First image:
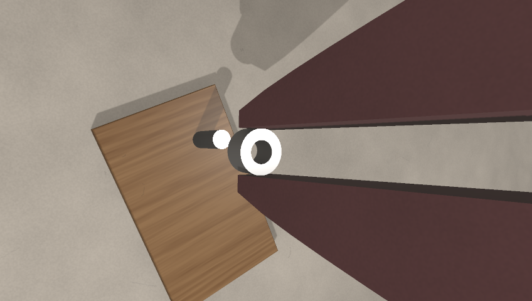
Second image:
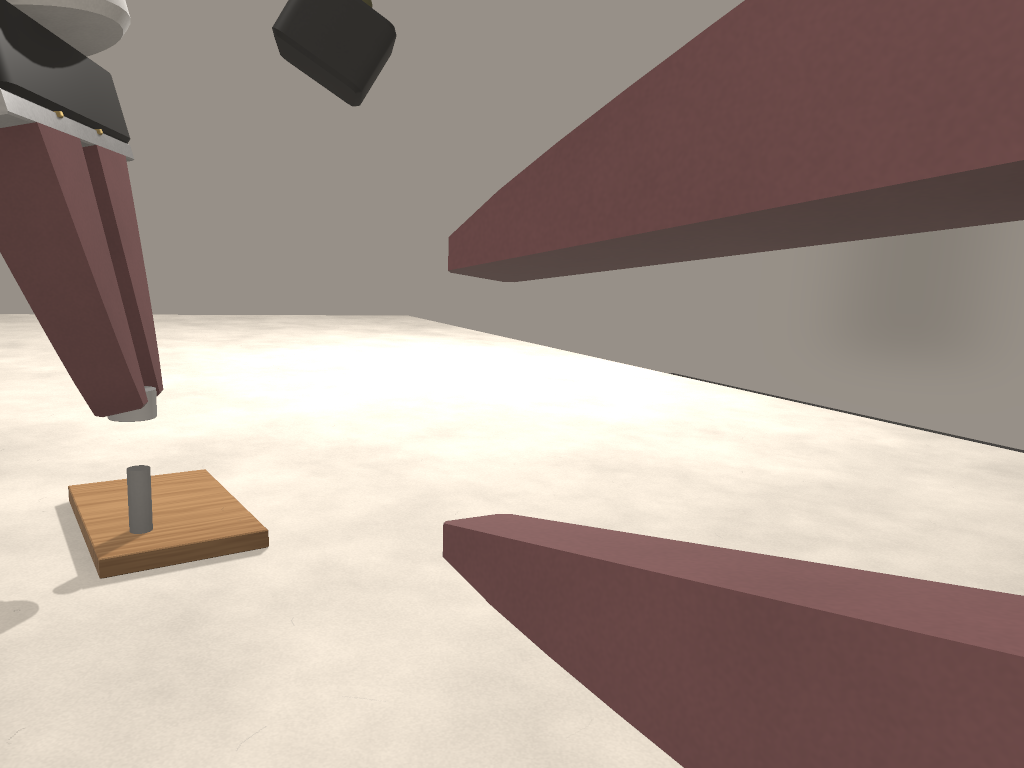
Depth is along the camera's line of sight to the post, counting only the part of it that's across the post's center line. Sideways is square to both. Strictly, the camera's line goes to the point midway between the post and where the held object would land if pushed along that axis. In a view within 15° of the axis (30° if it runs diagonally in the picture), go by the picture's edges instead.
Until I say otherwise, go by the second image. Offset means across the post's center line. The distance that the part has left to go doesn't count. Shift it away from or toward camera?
Toward
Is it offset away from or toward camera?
Away
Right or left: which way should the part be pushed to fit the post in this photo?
It should be pushed to the right.
